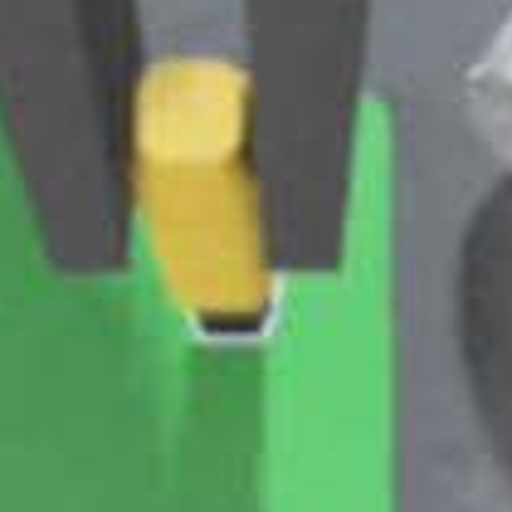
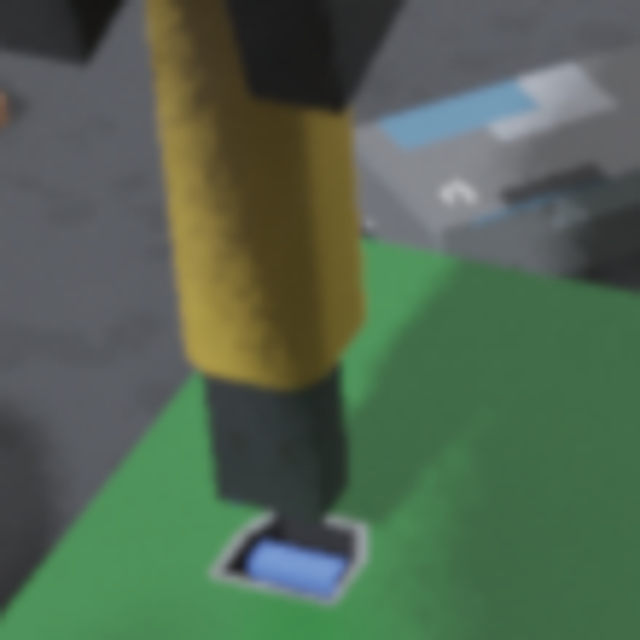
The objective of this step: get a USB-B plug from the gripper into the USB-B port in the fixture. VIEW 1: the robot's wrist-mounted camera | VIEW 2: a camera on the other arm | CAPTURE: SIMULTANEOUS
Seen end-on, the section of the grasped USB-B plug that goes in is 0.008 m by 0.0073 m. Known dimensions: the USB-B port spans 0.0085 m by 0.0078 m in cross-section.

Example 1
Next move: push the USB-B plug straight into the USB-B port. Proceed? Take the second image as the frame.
Yes. It's lined up and straight, so push it straight in.

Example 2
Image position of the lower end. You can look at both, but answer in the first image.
(229, 285)

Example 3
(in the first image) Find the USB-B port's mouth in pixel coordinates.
(232, 300)

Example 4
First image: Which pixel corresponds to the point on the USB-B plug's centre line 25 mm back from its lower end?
(213, 216)

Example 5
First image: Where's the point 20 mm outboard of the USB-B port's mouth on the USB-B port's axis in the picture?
(221, 248)

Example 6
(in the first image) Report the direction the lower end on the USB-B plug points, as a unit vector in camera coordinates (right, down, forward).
[0.00, 0.34, 0.94]

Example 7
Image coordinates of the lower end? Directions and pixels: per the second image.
(291, 484)

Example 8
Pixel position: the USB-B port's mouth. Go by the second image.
(297, 553)

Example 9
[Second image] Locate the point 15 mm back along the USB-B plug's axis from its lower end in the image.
(273, 301)

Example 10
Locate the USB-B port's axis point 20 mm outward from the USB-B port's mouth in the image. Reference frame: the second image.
(274, 313)

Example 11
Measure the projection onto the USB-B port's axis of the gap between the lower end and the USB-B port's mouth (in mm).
6.0

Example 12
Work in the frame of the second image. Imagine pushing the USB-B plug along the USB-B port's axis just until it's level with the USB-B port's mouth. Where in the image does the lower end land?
(297, 553)

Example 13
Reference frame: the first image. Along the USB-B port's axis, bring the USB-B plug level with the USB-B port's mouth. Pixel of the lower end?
(232, 300)
